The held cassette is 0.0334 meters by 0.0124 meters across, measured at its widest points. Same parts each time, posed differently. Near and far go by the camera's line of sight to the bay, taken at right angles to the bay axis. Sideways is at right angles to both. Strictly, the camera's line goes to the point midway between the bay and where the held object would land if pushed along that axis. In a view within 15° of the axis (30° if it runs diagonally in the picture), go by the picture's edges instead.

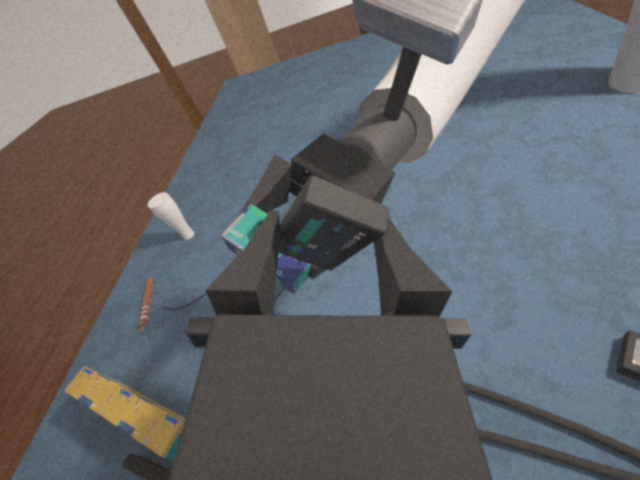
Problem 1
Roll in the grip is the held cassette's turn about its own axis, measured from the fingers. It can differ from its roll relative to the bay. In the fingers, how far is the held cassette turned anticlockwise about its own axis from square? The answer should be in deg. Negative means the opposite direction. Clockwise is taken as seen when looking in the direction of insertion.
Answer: -12
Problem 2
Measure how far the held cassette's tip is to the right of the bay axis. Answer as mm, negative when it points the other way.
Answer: 14
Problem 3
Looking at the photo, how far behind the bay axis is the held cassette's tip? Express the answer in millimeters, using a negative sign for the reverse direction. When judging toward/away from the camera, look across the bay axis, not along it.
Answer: -15
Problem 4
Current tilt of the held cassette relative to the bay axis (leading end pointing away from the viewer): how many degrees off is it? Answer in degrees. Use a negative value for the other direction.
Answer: 7
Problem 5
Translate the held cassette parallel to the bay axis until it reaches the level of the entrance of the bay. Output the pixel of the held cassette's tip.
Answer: [305, 262]

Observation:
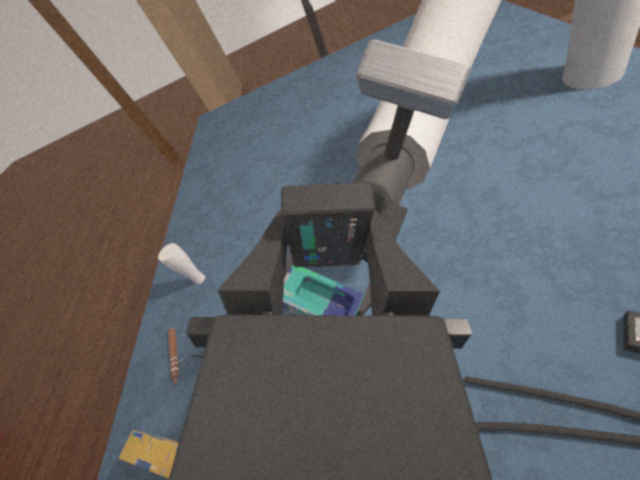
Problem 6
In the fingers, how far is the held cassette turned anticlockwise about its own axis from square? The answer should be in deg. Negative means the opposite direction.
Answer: 3
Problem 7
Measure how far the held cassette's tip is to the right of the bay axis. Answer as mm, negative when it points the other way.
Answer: 1
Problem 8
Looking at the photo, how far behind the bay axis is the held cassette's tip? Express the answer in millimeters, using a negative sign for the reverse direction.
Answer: 6
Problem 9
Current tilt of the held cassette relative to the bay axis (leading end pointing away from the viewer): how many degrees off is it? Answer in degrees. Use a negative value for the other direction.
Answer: 0
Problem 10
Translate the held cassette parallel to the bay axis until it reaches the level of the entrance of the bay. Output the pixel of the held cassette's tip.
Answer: [325, 287]

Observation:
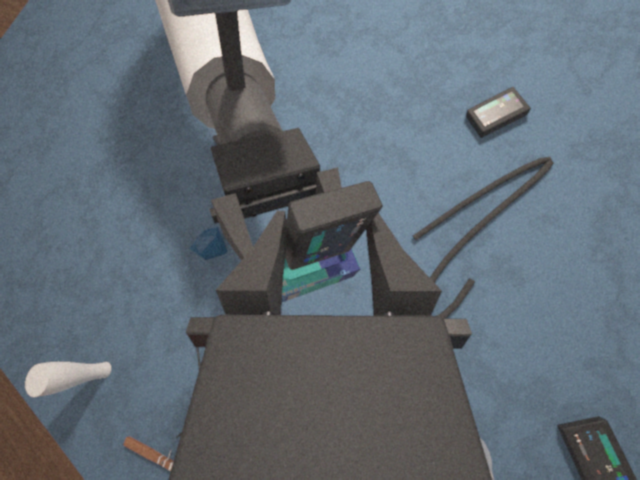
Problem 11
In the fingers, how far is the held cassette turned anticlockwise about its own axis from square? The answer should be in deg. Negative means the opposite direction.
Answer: 21
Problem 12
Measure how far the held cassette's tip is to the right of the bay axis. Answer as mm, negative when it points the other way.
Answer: 0
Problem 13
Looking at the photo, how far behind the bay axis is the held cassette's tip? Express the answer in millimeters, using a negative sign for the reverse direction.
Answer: 0
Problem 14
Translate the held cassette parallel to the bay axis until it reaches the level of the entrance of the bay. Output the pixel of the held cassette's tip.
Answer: [313, 257]

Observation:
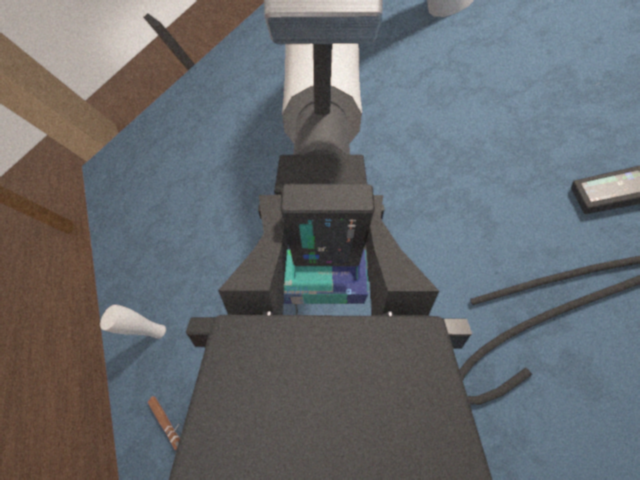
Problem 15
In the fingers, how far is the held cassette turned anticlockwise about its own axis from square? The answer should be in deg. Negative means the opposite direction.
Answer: 0
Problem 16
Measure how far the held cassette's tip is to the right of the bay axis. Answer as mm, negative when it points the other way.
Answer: 0
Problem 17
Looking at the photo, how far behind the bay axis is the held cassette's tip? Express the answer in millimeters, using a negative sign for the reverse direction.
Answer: 0
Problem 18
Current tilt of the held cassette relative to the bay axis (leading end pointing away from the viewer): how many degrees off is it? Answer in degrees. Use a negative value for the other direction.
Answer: 0
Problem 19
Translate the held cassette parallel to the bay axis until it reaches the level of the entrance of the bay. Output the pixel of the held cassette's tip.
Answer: [326, 268]

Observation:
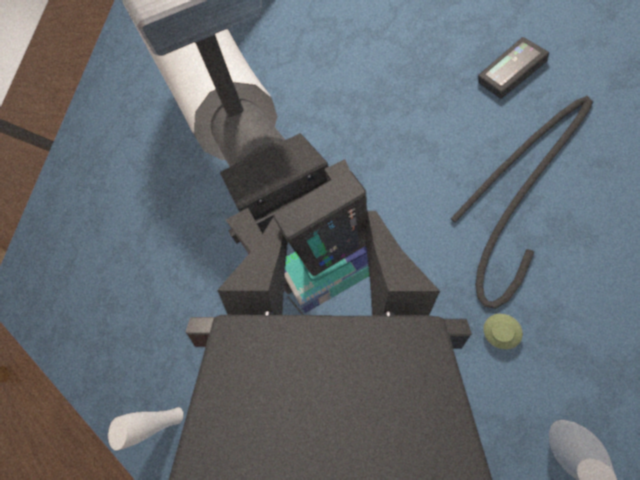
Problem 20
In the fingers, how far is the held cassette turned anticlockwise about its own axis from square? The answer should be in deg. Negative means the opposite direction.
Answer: 30
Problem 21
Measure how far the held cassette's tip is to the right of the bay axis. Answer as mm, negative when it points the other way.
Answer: 0
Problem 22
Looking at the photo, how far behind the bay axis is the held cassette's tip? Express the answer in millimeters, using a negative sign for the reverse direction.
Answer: 0
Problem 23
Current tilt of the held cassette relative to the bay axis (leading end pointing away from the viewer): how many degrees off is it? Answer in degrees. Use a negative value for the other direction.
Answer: 3
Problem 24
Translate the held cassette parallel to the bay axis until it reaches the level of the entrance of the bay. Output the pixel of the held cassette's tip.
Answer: [335, 253]

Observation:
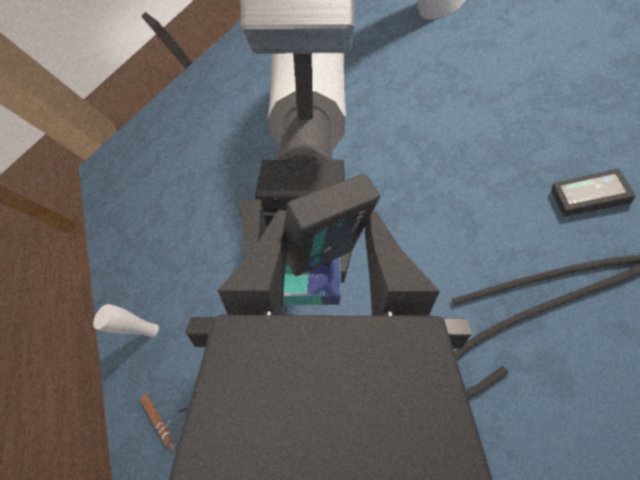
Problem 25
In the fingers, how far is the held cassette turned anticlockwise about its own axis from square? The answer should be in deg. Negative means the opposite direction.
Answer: 28
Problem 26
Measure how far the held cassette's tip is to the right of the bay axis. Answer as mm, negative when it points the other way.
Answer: 11
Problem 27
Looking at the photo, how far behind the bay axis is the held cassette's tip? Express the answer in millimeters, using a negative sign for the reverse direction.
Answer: -2
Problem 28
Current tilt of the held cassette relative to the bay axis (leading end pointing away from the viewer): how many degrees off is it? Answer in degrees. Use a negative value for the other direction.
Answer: 2
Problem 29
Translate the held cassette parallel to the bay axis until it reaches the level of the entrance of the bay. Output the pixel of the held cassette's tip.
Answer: [319, 271]

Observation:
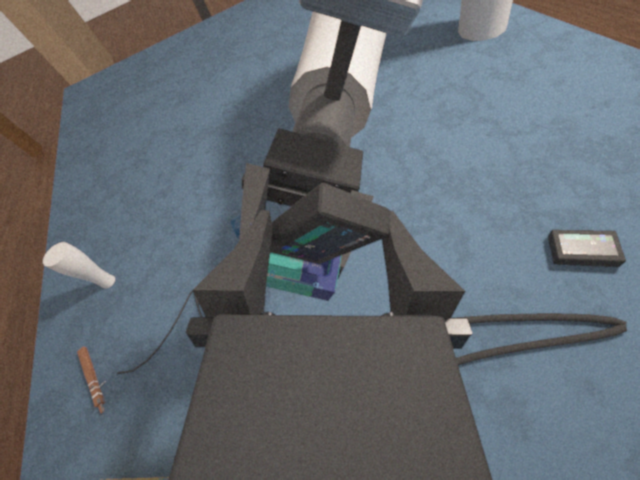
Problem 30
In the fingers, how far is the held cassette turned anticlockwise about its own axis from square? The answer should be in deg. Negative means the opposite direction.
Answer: -4
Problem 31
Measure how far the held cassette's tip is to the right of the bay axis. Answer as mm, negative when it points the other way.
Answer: -4
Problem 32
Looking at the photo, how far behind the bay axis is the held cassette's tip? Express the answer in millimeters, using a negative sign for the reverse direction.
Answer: 0
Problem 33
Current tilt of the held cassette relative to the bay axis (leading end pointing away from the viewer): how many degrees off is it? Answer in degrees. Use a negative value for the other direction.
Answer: 0
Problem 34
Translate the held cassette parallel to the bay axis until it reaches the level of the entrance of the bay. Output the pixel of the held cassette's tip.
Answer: [291, 253]

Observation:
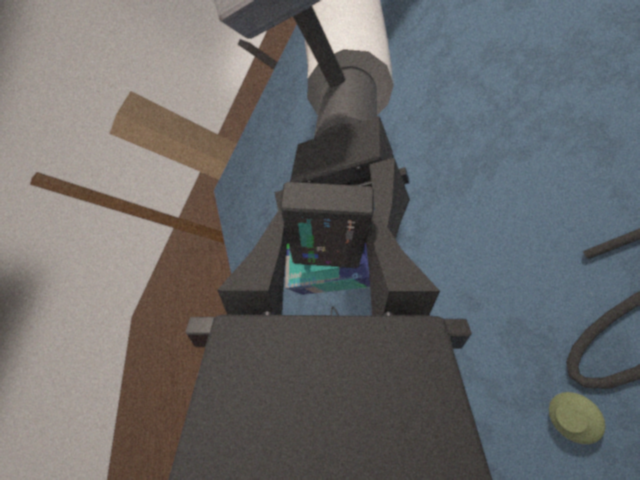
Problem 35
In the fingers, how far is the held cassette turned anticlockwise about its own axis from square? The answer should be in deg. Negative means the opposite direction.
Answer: -4
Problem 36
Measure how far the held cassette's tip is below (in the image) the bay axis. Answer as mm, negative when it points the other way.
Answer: 2
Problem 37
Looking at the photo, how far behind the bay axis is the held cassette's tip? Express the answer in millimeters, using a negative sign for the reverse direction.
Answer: -2
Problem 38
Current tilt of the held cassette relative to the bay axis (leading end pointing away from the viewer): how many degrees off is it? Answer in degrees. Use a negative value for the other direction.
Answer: 18
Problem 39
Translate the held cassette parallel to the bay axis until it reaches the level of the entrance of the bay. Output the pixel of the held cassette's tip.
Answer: [332, 259]
